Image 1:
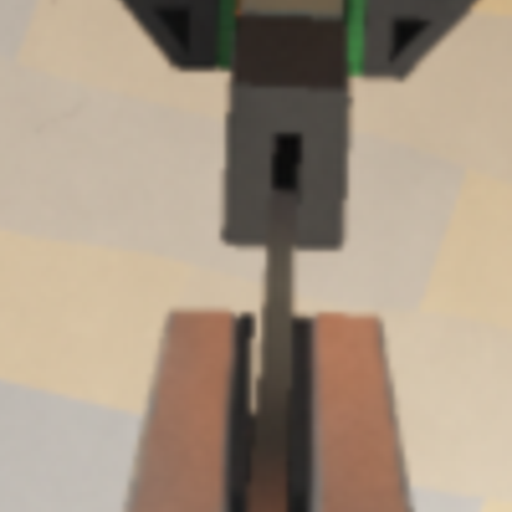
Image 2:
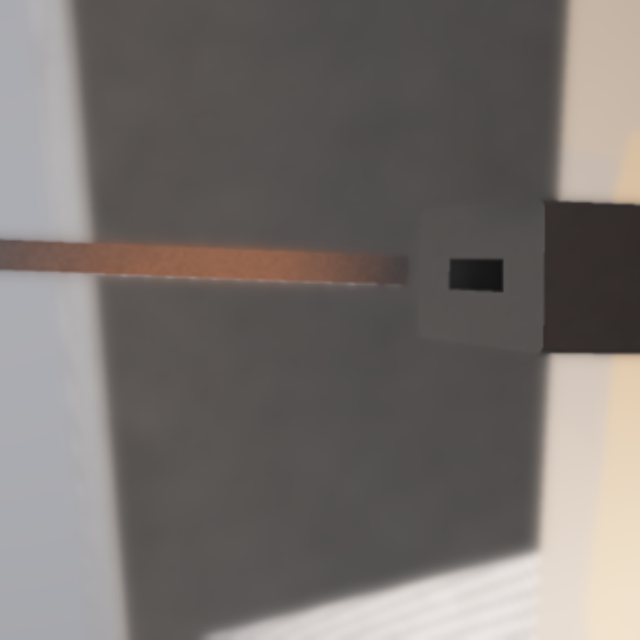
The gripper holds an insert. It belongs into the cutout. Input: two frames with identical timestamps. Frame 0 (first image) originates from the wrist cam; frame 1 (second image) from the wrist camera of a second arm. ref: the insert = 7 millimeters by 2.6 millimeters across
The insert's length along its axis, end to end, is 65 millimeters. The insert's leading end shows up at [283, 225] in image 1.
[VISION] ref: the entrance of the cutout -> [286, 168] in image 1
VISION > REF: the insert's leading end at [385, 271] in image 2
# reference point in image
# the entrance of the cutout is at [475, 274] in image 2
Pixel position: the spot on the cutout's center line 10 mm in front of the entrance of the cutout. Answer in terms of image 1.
[285, 207]
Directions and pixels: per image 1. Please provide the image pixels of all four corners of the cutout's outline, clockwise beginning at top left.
[273, 133], [302, 134], [298, 204], [270, 203]
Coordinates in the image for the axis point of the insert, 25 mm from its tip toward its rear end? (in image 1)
[277, 341]
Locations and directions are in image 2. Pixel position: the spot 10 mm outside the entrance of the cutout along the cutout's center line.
[367, 271]
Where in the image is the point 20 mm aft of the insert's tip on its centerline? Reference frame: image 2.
[170, 262]
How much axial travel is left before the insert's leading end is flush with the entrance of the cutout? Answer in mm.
6.4 mm
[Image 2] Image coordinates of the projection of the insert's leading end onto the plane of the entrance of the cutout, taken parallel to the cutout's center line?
[451, 273]
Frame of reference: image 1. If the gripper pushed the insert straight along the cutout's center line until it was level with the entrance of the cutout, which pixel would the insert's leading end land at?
[283, 200]
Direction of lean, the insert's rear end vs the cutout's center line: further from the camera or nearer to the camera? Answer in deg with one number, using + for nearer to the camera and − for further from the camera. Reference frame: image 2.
0
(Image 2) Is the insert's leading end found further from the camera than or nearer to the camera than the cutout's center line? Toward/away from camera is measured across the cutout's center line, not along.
further
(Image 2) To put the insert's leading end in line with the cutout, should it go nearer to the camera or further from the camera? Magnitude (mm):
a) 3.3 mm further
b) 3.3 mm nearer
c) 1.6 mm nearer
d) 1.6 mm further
b
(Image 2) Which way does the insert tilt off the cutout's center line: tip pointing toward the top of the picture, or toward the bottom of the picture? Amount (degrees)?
1° down
